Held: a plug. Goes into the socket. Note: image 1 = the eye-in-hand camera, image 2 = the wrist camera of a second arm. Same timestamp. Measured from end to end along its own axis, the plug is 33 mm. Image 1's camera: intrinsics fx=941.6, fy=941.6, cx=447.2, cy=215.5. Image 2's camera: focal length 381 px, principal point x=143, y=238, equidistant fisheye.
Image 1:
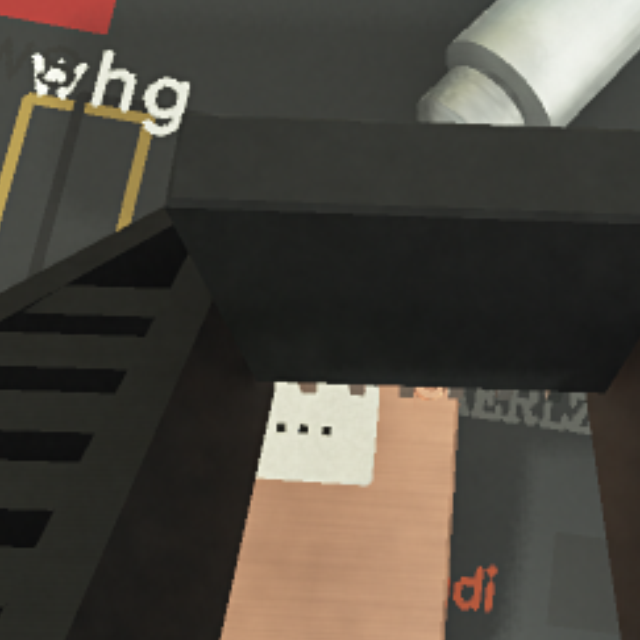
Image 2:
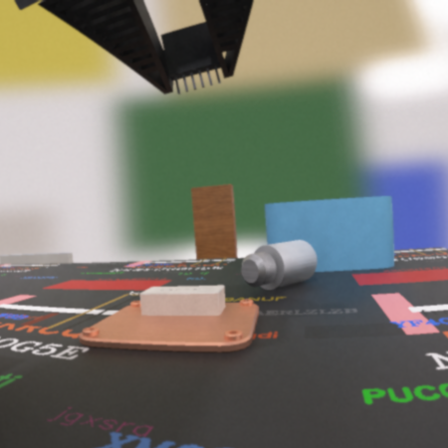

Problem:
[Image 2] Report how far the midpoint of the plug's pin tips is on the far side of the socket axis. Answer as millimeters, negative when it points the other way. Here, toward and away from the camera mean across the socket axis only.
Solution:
-4.0
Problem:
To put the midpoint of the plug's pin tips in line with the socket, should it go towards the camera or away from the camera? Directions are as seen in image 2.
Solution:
away
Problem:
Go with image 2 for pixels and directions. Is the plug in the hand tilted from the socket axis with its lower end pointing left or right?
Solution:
right
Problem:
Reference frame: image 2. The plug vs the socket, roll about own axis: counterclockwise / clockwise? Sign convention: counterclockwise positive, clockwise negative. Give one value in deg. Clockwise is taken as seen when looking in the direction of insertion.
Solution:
+1.3
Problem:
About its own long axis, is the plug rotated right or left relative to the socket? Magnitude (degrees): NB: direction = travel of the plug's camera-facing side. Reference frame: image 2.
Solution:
right, 1.3°
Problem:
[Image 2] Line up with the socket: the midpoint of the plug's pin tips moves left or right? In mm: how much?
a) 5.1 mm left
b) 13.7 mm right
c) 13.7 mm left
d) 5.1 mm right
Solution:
c
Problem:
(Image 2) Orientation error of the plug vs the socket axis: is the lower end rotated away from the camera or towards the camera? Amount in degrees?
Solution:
towards, 12.0°
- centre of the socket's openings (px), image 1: x=269, y=426
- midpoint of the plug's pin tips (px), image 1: x=431, y=390
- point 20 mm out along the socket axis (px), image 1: x=265, y=418
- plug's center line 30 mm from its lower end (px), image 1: x=438, y=196
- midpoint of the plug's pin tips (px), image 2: x=199, y=88
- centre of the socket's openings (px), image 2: x=182, y=289
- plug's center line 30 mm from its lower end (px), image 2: x=185, y=34
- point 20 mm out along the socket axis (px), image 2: x=179, y=241
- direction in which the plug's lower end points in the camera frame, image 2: [0.13, 0.97, -0.18]
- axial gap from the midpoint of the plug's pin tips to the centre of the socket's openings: 82.8 mm
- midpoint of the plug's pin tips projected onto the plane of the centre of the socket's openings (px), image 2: x=216, y=289
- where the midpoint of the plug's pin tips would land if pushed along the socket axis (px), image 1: x=360, y=439
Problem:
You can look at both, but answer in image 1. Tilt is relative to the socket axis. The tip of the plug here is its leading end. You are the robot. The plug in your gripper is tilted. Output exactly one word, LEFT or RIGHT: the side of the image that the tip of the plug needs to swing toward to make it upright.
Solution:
LEFT
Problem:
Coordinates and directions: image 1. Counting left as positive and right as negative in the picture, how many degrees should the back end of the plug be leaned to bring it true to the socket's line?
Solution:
-6.9°
